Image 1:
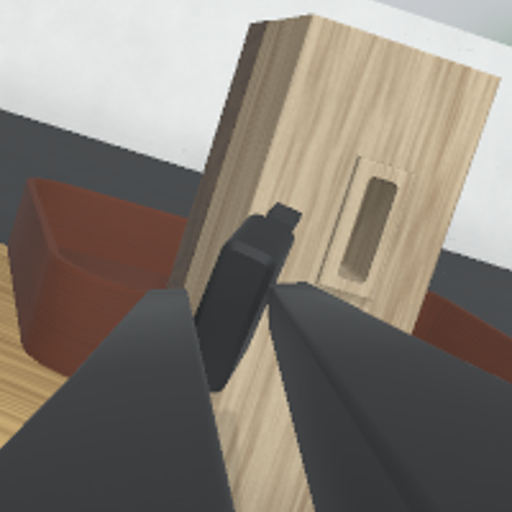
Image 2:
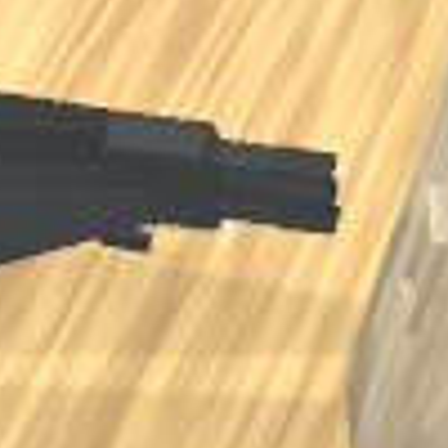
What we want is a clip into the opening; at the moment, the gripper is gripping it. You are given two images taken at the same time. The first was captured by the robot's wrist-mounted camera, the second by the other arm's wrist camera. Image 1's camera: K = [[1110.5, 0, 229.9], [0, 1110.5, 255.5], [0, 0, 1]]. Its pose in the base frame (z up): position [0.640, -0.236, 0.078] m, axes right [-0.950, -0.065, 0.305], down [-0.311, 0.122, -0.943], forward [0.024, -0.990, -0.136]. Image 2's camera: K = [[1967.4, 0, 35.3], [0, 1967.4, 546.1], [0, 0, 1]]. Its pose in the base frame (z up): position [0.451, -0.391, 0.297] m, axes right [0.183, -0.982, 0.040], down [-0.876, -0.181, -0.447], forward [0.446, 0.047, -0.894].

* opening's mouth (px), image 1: [367, 230]
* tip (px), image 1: [271, 250]
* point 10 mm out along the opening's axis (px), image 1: [382, 240]
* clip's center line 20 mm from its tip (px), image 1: [245, 287]
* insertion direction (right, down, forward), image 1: [-0.12, -0.18, 0.98]
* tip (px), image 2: [335, 195]
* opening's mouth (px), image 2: [413, 260]
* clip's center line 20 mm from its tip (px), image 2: [207, 177]
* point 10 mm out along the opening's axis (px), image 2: [344, 259]
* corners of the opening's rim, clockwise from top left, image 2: [425, 207], [428, 239], [402, 310], [399, 280]
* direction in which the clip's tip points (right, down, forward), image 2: [0.95, 0.18, -0.26]
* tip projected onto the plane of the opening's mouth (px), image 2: [393, 196]
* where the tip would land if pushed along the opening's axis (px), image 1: [263, 241]
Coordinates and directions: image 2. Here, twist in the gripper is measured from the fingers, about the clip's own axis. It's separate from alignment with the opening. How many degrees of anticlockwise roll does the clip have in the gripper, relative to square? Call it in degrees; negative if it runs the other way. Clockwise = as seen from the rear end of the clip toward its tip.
-23
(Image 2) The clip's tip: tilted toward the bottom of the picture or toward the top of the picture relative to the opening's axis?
down
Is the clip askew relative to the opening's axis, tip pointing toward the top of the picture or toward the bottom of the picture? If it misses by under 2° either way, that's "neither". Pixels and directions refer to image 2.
down
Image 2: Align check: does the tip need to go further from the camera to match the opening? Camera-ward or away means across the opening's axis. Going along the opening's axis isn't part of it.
no
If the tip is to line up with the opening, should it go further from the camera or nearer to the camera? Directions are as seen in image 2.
nearer
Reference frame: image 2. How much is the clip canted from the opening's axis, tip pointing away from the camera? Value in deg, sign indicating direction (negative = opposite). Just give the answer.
-19
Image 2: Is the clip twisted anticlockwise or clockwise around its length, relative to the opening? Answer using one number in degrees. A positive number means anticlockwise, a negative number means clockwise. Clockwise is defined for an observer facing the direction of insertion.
-4
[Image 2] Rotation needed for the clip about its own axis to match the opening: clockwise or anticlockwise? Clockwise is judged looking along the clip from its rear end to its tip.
anticlockwise
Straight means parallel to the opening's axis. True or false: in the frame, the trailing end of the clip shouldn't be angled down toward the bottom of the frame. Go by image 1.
True
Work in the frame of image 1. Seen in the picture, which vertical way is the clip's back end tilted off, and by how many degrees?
Down, 5°
